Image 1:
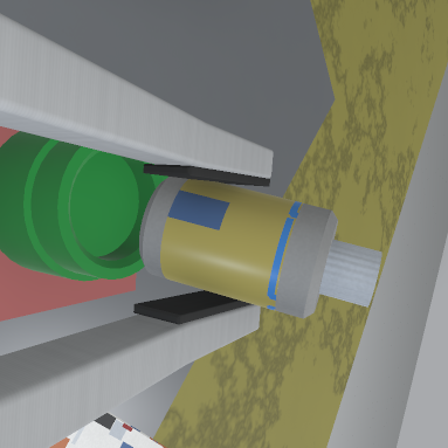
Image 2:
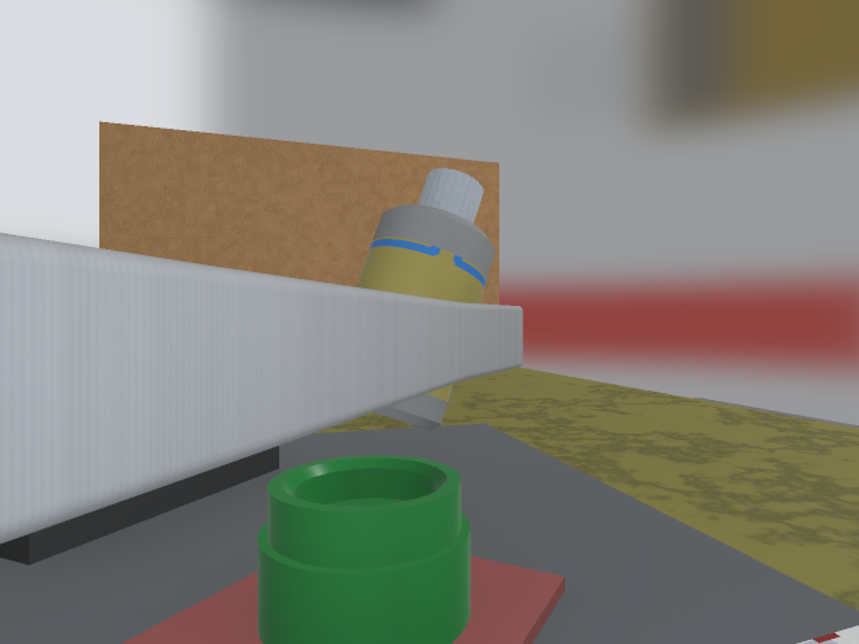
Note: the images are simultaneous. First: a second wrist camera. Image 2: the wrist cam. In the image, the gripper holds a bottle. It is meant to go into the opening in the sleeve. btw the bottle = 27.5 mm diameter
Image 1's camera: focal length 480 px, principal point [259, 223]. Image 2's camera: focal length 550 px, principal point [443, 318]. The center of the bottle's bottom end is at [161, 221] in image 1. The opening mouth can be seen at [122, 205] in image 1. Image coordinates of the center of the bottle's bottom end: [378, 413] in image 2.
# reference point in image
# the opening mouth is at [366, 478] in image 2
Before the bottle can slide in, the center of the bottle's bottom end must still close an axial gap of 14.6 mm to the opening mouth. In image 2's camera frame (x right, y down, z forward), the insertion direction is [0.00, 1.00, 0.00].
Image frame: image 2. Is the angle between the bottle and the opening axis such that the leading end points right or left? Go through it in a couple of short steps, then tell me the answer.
Leading end at [378, 413]
50 mm back along its center line: [447, 207]
If it were straight, that would be at [378, 183]
The difference has a component of 72.0 px right
At about 4.43 px/mm, that's 72.0 / 4.43 = 16.3 mm
Its tail end leans asin(16.3 / 50) = 19° that way, so its leading end points left
Final answer: Left
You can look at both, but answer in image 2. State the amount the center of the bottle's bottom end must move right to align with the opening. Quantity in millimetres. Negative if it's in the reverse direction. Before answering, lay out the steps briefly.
Leading end at [378, 413], opening at [366, 478]
Gap along the axis ≈ 14.6 mm
Pushed straight in, it lands at [378, 480]
Its miss has a component of 11.6 px right
Scale that way ≈ 4.62 px/mm
Offset = 11.6 / 4.62 = 2.5 mm
Final answer: -2.5
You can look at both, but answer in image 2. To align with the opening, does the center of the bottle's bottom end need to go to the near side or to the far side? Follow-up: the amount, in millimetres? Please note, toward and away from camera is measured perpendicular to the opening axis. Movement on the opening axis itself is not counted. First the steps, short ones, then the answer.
Image 2: leading end at [378, 413], opening at [366, 478]
Image 1: leading end at [161, 221], opening at [122, 205]
Let g be the gap along the axis, d the offset away from image 2's camera, and s the offset to the right in image 2
s ≈ 2.5 mm
In image 2 it looks 13.4 mm out along the axis: 0.96 g + 0.28 d = 13.4
In image 1 it looks 3.3 mm across the axis (down is positive): -0.65 d + 0.76 s = 3.3
Solving: g = 14.6 mm, d = -2.2 mm
Final answer: 2.2 mm to the far side
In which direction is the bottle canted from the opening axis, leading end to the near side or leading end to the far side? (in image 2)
Near side
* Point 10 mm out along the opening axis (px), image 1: [149, 208]
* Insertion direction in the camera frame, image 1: [-0.86, -0.09, 0.50]
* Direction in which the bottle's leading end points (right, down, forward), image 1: [-0.95, -0.25, 0.18]
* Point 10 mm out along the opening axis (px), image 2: [366, 433]
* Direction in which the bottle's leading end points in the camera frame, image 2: [-0.30, 0.93, -0.20]
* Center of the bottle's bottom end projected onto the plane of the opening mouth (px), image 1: [121, 217]
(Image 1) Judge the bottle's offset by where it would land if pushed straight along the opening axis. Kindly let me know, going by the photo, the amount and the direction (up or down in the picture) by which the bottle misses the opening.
Down, 3.3 mm
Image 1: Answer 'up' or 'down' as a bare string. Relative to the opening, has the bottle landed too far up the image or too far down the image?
down
